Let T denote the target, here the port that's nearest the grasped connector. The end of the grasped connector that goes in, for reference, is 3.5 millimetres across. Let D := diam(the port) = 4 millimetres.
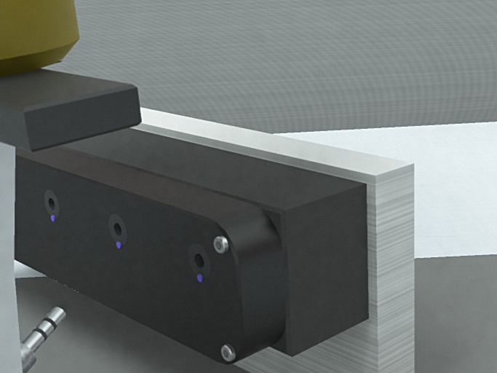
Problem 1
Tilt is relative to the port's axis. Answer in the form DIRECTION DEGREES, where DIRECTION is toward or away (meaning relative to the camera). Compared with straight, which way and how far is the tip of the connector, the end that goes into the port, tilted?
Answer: away 15
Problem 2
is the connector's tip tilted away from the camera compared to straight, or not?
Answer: yes
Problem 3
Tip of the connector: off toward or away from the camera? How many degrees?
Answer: Away, 15°
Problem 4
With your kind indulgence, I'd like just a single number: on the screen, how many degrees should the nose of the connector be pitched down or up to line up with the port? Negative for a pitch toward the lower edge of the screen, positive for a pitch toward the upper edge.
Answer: -24°
